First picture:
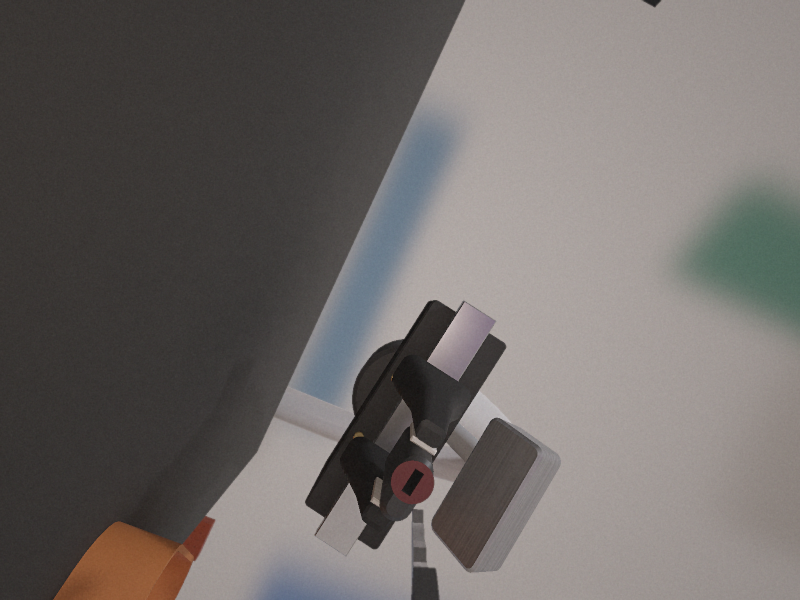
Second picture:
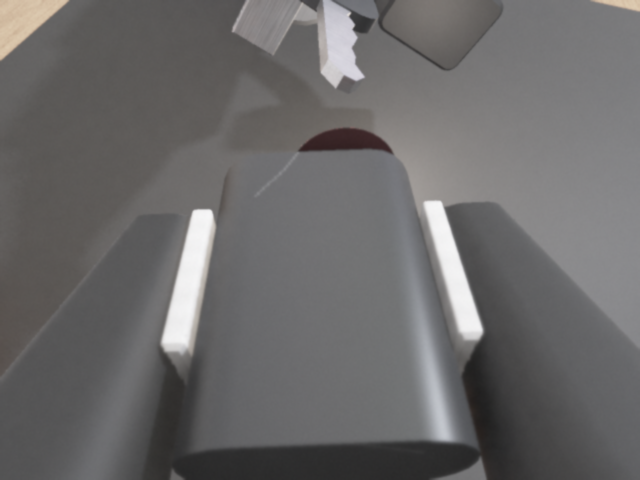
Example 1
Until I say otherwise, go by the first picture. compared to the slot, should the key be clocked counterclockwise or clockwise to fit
clockwise
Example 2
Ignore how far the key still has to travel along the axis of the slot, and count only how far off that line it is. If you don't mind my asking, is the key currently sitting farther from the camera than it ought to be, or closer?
closer
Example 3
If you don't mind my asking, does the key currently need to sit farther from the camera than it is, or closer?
farther
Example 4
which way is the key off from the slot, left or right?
right
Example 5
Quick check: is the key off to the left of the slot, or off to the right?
It's off to the right.
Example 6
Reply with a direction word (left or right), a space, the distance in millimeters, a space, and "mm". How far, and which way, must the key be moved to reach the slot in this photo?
left 1.0 mm
